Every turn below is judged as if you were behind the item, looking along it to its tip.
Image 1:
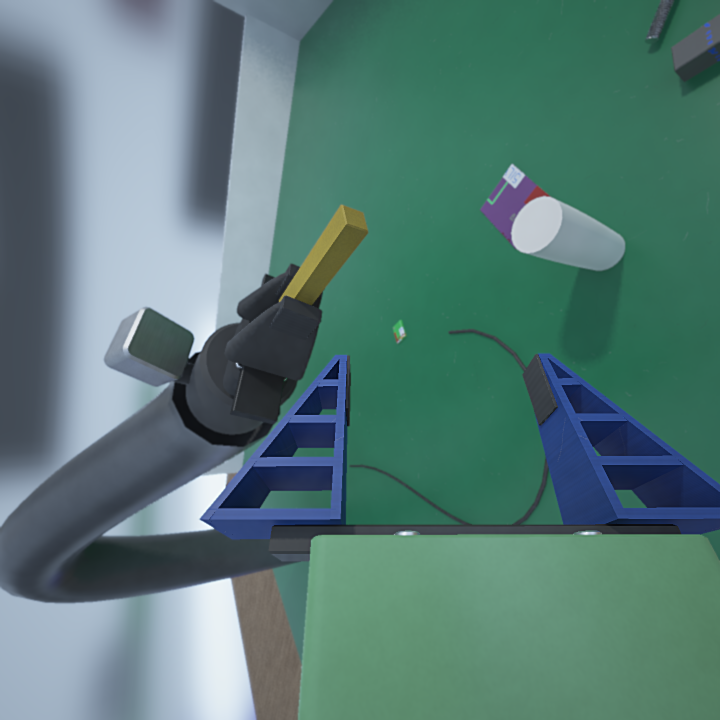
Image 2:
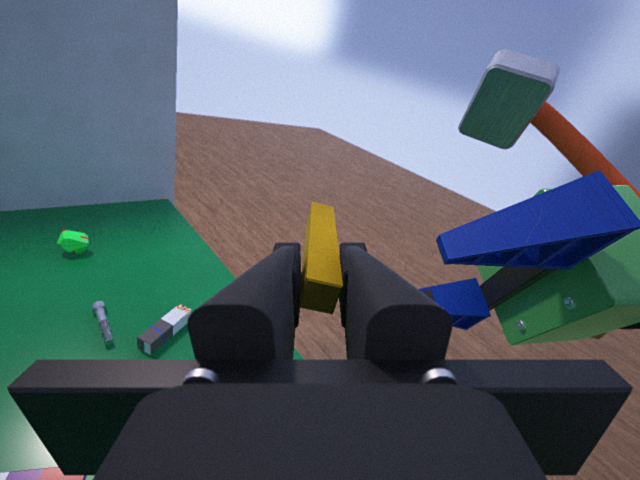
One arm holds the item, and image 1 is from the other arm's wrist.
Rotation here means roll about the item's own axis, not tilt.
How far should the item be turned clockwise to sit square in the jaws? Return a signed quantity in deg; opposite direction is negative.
-14.7

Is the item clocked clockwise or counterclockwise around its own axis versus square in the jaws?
clockwise

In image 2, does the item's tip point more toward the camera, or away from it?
away

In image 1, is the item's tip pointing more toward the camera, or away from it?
toward
